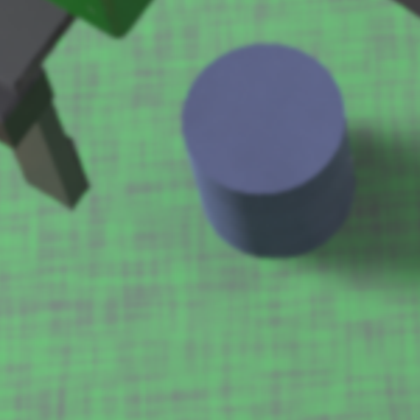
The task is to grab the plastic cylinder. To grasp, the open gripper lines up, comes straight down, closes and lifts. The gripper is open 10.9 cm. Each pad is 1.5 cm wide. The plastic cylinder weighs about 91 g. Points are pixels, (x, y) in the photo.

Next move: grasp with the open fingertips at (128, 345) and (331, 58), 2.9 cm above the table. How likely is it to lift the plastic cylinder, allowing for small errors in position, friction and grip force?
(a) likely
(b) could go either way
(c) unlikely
a
